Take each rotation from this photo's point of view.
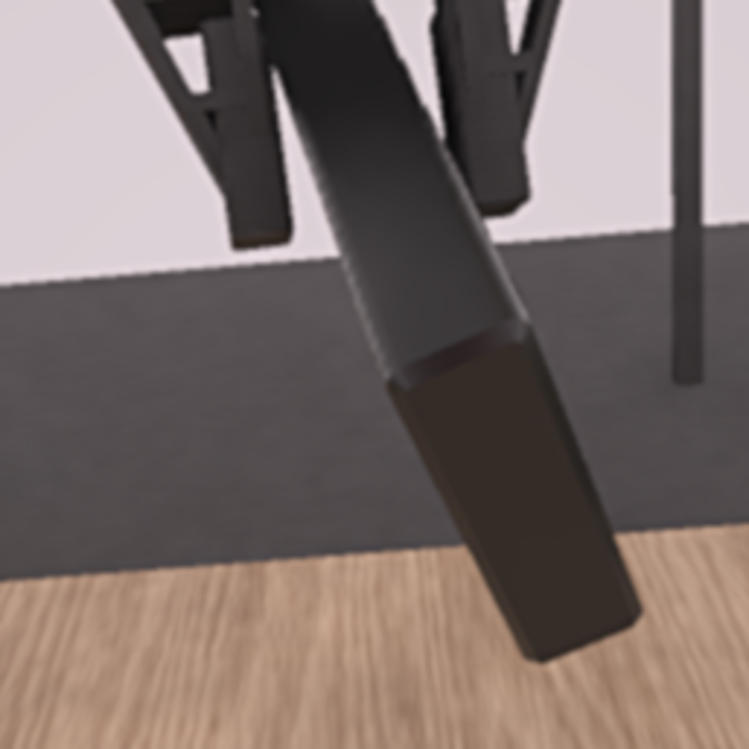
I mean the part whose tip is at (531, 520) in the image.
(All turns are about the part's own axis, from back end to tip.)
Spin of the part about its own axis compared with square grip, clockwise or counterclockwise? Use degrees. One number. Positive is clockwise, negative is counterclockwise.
-18
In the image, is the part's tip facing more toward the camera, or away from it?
Toward
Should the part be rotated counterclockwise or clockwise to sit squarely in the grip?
Clockwise
